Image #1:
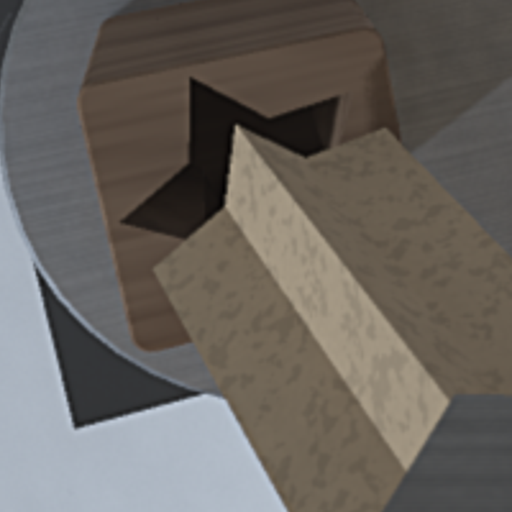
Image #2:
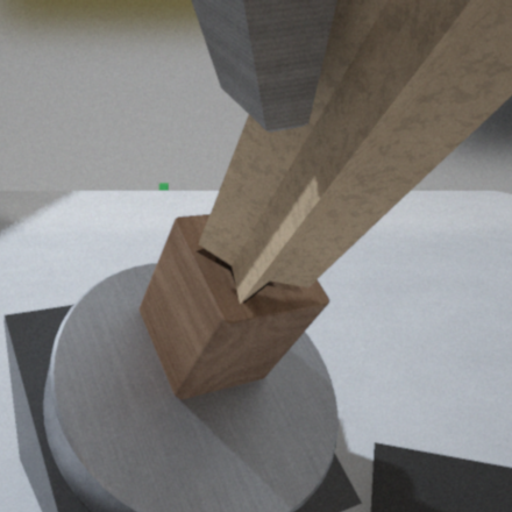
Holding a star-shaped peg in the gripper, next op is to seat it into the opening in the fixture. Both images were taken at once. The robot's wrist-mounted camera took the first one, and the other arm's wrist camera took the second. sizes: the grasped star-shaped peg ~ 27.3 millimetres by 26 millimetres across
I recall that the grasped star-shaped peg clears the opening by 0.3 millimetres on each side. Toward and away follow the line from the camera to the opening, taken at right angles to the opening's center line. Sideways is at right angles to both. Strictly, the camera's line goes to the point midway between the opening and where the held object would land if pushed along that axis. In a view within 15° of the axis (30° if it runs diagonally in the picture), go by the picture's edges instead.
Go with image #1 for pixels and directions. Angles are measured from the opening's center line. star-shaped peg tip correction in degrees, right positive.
14

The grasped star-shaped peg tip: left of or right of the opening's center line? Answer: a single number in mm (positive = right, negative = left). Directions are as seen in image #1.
+2.2

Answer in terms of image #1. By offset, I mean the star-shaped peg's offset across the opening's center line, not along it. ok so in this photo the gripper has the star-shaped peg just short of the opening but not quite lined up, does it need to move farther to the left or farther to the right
farther to the left

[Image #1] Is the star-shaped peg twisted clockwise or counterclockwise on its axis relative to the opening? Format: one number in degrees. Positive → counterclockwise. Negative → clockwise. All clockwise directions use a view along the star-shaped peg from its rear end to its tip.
-3

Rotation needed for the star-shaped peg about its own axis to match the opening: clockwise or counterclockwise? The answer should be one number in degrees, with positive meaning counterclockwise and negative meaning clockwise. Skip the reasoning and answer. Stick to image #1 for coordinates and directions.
+3

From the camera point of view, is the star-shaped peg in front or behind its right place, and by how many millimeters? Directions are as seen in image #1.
Behind, 2.3 mm

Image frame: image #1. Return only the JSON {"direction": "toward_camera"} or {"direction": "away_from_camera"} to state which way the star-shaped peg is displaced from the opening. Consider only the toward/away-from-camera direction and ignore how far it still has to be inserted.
{"direction": "away_from_camera"}

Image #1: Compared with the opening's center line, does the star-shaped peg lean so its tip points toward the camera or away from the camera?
toward

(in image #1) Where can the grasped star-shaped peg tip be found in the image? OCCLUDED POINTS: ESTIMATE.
(286, 223)

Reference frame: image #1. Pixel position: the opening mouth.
(259, 189)

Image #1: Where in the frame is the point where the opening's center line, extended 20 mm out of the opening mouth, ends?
(270, 253)

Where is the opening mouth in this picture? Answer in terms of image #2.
(252, 259)

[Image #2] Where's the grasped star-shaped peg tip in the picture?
(258, 250)

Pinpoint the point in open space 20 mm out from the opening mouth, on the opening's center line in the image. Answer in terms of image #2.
(288, 200)

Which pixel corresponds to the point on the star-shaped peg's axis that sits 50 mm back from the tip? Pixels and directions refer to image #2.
(350, 112)

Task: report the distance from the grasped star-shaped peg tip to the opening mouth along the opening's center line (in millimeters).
6.1 mm

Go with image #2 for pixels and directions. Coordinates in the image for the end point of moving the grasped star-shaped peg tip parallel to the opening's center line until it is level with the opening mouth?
(248, 267)

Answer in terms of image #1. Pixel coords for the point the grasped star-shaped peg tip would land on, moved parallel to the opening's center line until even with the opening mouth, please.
(282, 204)
